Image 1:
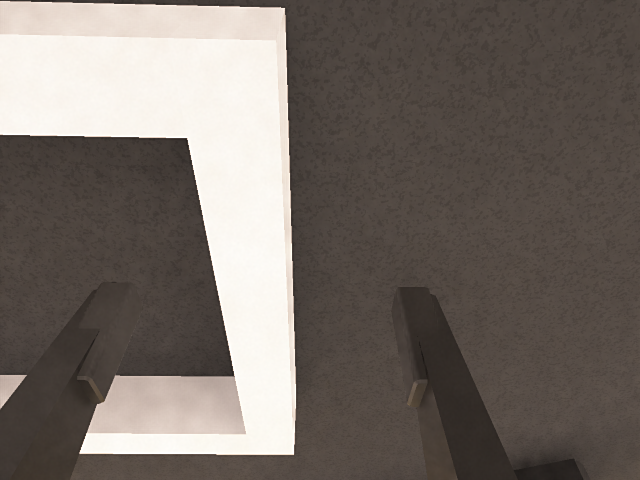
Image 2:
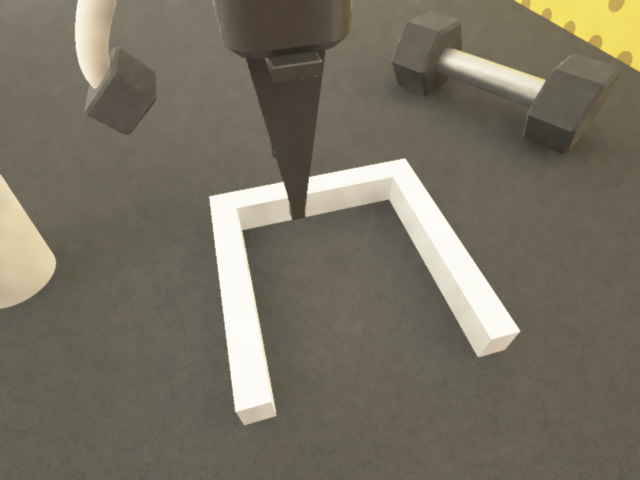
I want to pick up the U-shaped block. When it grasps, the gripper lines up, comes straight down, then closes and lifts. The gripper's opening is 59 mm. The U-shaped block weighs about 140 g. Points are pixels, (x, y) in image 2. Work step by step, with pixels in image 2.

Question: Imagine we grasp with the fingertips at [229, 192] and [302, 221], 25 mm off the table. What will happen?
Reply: Way in: clear.
Between the pads: nothing. They close 3 mm short of it.
Answer: The fingers miss it, and close on air.
